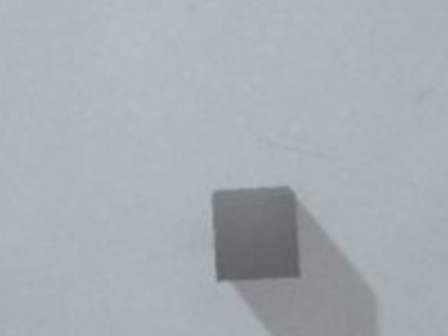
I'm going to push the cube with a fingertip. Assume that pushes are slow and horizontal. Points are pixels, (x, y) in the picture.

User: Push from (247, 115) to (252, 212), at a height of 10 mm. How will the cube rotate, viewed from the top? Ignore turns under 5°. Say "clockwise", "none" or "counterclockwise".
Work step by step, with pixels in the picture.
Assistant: In the picture, it goes mostly down.
The center of mass is at (254, 231).
The push's line passes through the center of mass.
Pushing down, through the center of mass, slides it with almost no turn.
Answer: none
